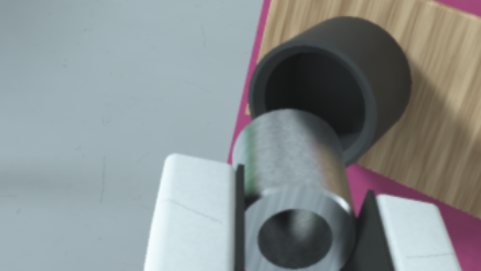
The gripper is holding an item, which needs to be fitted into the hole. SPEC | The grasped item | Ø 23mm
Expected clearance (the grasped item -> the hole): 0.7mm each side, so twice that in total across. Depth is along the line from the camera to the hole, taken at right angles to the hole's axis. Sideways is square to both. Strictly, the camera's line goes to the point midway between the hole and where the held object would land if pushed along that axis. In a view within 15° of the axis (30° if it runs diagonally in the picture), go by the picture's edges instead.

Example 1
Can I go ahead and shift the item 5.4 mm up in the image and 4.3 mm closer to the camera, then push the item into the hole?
Not yet. Tilt the item's tail end 25 degrees up in the image and 17 degrees farther from the camera, pivoting on its leading end. Then make that move, and slide it straight in.
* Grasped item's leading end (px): (287, 157)
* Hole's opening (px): (309, 108)
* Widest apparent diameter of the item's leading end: 110 px
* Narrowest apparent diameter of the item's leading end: 93 px
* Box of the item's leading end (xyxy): [232, 109, 341, 203]
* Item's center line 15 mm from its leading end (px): (290, 197)
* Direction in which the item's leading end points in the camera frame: [0.01, -0.51, 0.86]
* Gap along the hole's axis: 12.3 mm
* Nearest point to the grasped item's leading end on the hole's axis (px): (284, 127)
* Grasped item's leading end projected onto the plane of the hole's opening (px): (311, 138)
